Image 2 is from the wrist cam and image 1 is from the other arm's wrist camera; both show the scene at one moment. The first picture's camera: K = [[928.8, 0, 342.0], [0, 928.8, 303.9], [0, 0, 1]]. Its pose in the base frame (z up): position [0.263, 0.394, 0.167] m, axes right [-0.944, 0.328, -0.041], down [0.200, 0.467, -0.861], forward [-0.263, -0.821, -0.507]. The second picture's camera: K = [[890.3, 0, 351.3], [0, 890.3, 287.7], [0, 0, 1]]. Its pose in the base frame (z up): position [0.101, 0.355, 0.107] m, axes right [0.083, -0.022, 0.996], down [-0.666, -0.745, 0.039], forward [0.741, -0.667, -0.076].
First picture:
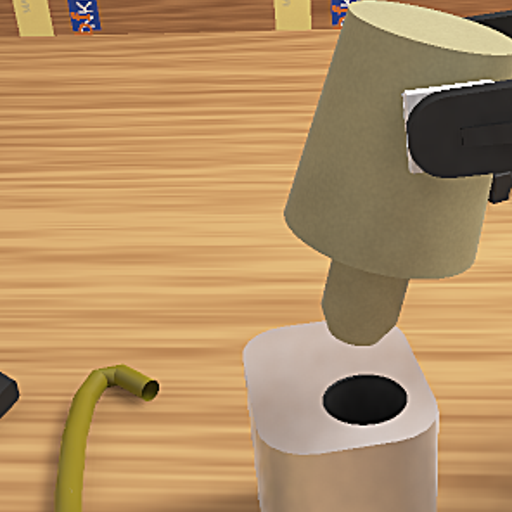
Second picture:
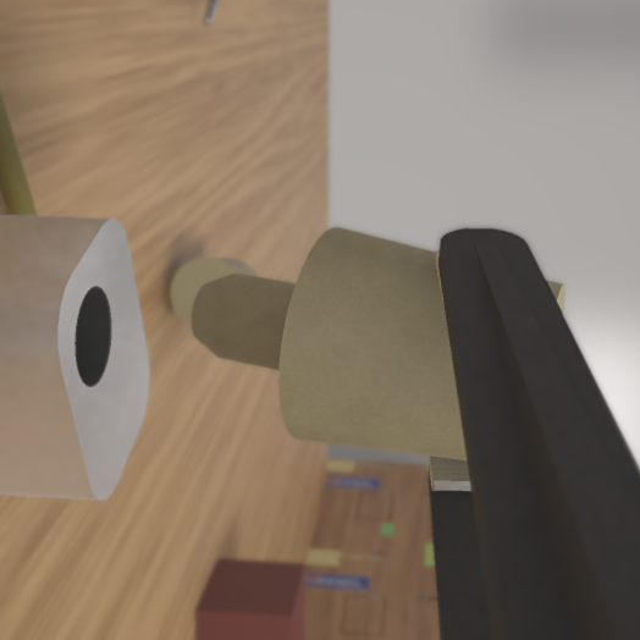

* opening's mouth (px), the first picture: (364, 398)
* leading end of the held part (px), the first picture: (354, 331)
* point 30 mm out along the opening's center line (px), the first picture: (360, 275)
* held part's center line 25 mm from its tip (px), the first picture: (384, 217)
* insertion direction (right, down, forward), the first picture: [0.04, 0.86, 0.51]
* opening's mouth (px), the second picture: (94, 336)
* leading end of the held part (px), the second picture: (205, 311)
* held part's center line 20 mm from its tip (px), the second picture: (310, 330)
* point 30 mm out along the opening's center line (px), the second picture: (259, 343)
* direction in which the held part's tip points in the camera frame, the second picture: [-0.94, -0.16, 0.30]
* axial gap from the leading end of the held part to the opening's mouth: 20 mm
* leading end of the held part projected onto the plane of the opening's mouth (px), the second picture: (94, 306)
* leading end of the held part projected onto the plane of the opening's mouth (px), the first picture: (357, 413)
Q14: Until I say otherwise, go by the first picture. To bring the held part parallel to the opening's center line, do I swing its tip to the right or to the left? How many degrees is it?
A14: 15 degrees right
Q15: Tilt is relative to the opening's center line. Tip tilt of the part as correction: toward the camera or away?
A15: As correction, the tip should be tilted 2° away from the camera.
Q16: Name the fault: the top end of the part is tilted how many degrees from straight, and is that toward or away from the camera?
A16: 2 degrees away from the camera
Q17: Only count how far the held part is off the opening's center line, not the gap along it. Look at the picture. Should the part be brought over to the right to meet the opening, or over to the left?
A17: right
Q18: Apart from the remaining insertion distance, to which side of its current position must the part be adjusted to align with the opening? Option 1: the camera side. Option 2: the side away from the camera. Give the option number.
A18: 2
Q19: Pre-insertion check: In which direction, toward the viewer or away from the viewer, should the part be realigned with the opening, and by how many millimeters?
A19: Away from the viewer, 5 mm
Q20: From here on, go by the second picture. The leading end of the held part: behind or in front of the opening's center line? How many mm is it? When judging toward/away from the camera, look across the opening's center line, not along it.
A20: 1 mm in front
